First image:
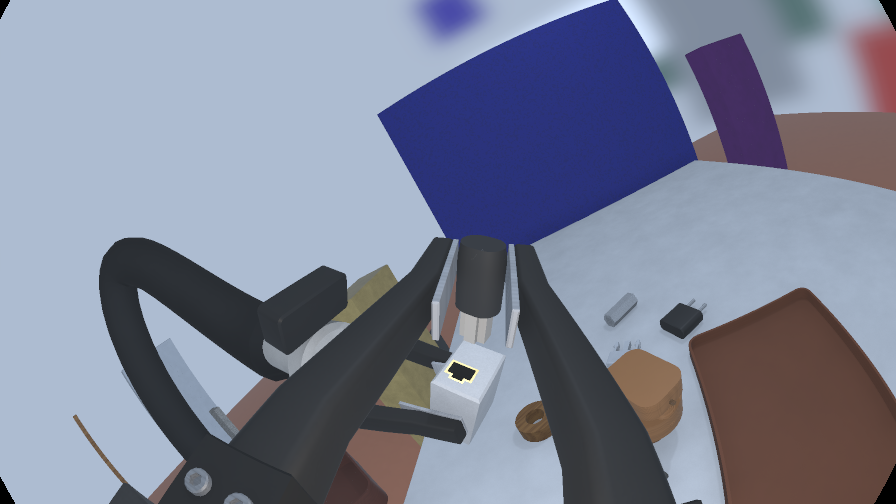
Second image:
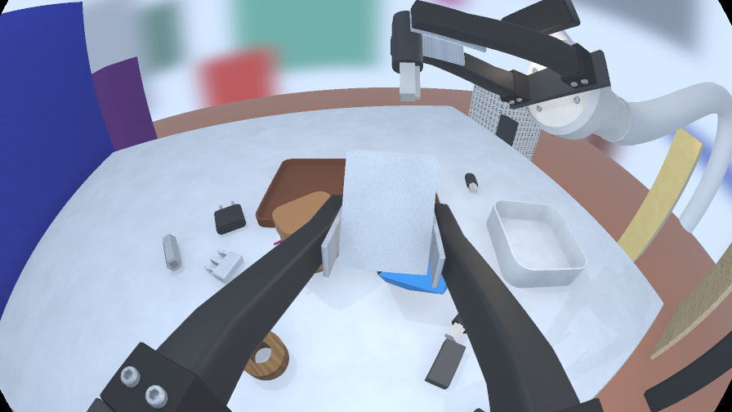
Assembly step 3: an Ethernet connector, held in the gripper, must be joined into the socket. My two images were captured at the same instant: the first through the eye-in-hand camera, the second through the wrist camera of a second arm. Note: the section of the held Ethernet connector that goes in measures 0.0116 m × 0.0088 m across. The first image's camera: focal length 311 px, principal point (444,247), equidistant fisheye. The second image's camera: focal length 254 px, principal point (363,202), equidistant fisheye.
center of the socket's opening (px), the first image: (461,371)
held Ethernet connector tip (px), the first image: (474,335)
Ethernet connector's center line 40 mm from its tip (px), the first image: (482,249)
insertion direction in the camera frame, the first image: [-0.05, 0.88, 0.47]
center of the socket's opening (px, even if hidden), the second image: (403,156)
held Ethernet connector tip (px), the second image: (407,97)
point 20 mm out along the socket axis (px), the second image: (406,109)
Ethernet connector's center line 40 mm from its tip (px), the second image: (406,24)
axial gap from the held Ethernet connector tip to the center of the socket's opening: 27 mm
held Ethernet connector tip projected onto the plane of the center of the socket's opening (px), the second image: (404,157)
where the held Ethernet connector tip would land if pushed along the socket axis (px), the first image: (468,375)
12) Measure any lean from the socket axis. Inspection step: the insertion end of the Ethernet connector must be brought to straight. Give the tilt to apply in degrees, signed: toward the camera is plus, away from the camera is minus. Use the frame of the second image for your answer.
3°
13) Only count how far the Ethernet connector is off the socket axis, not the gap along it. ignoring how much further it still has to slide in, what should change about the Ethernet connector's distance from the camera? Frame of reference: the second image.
make it closer
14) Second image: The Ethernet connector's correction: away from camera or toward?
Toward the camera.
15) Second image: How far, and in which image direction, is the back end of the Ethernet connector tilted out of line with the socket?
2° to the left
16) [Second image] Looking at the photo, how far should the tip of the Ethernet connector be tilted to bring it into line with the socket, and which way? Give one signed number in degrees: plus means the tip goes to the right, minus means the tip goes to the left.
-2°
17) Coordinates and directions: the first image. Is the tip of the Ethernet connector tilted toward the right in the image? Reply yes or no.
yes
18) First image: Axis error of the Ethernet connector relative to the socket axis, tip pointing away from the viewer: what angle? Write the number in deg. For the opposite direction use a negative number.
-3
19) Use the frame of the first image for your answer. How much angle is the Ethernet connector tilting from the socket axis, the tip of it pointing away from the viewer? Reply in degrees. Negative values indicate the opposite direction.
-3
